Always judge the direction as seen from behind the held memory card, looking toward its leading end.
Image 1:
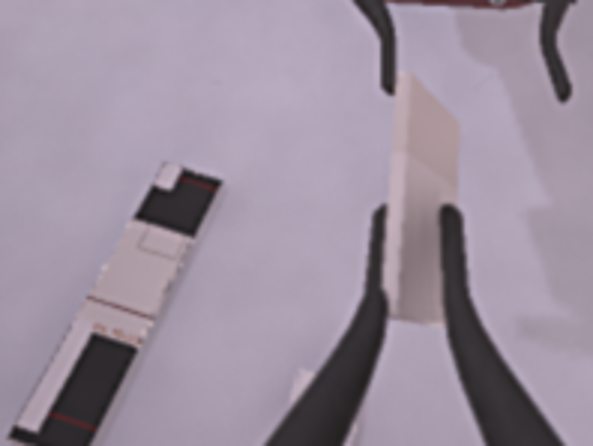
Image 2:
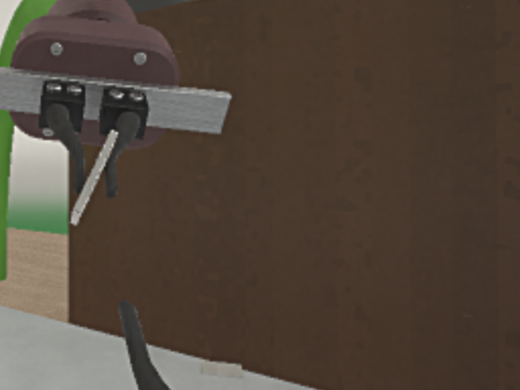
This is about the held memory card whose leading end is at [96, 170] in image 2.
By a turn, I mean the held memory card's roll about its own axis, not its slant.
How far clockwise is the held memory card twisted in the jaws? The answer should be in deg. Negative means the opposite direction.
-19.9
